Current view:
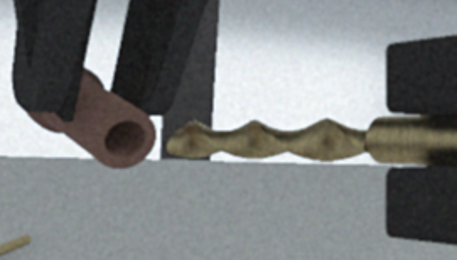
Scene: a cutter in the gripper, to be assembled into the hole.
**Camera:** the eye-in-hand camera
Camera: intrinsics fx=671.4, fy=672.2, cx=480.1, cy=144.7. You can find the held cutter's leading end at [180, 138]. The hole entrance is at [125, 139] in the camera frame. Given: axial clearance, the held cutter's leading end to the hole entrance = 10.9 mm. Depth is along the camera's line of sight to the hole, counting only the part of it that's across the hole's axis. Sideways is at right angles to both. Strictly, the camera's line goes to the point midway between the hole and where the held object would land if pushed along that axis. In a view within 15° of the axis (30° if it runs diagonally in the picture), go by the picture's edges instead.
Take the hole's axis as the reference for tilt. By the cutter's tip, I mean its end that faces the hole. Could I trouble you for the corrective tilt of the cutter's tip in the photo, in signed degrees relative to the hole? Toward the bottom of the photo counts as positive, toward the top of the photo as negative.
-17°

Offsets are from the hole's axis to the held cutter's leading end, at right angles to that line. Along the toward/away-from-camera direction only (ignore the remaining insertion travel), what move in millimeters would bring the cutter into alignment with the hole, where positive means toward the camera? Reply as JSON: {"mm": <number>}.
{"mm": 1.1}

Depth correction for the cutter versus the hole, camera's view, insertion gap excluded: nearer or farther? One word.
nearer
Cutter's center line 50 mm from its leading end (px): [399, 140]
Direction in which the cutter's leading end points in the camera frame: [-0.83, -0.01, 0.56]
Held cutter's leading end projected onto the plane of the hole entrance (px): [149, 119]
